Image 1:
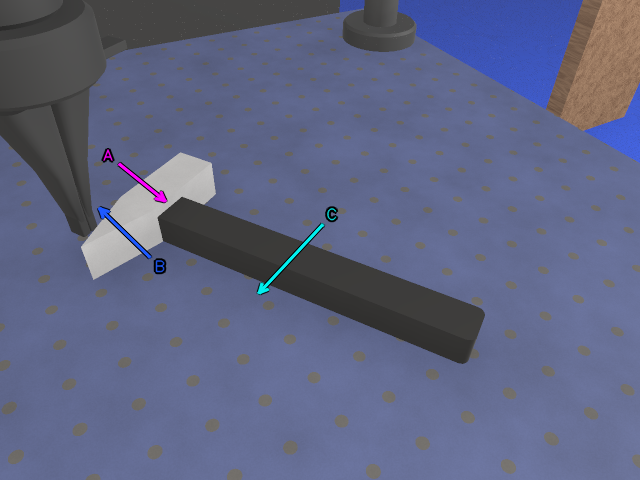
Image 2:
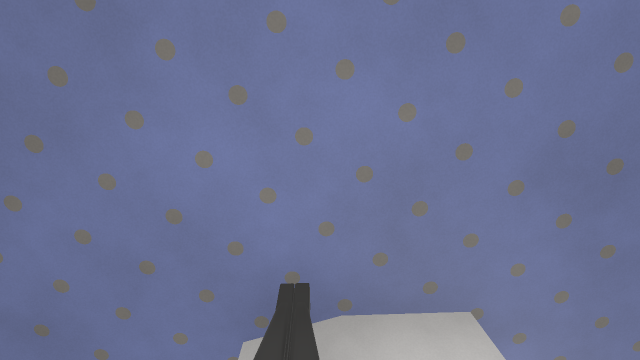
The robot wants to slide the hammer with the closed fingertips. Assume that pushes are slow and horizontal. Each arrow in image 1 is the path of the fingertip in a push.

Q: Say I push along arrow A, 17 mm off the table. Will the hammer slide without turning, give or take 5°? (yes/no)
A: yes
